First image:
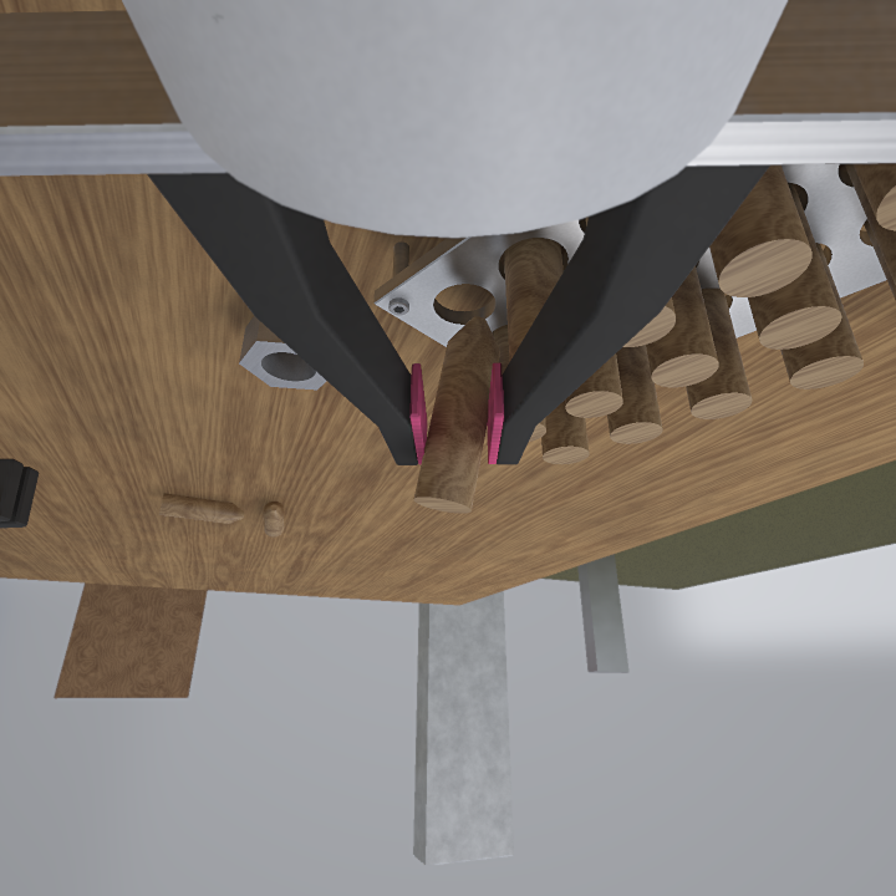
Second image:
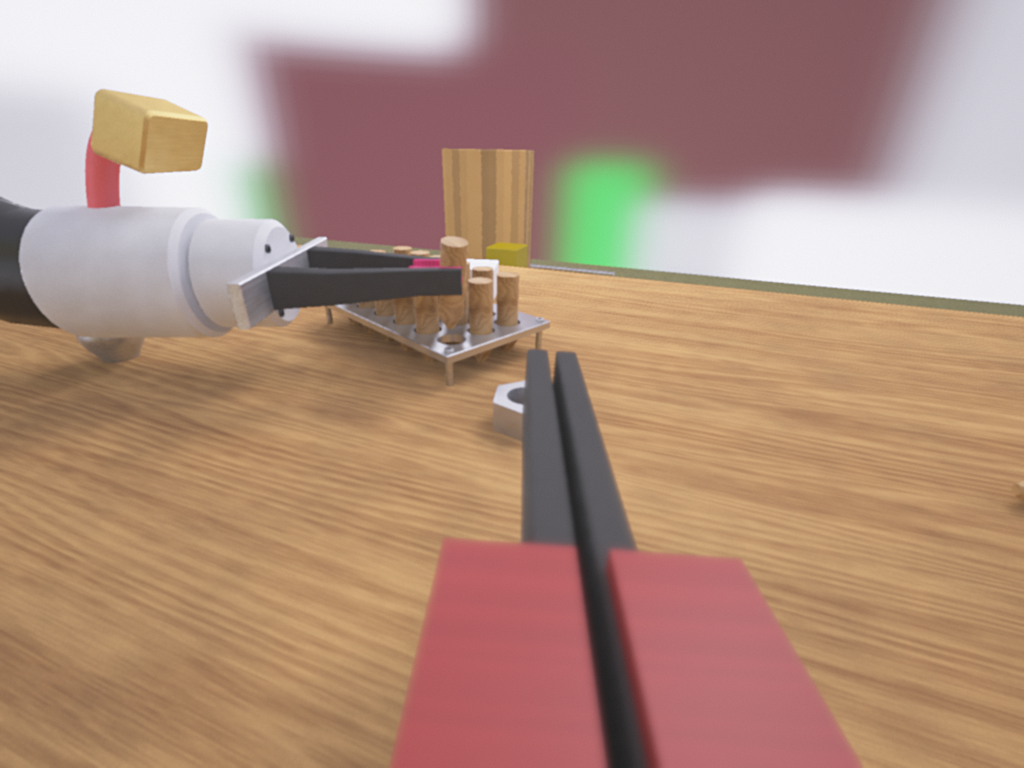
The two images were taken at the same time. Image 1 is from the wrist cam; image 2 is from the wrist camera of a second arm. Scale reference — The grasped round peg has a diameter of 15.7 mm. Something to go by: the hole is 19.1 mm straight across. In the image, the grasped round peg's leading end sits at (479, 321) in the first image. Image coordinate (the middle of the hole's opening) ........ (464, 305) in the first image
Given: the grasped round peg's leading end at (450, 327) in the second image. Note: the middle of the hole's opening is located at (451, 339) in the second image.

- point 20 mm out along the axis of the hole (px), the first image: (465, 360)
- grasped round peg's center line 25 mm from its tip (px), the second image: (451, 292)
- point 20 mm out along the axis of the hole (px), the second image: (450, 309)
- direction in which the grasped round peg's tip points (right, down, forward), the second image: [-0.13, 0.79, 0.60]
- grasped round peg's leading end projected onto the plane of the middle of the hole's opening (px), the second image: (450, 337)
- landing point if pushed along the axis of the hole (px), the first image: (478, 302)
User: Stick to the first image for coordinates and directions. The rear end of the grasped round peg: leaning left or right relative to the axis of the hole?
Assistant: left
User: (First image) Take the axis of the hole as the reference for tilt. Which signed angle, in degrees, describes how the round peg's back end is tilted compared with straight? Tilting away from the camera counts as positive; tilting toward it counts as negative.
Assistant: +5°
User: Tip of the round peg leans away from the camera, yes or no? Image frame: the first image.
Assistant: No
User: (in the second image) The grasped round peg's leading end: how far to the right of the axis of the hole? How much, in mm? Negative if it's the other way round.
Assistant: -1
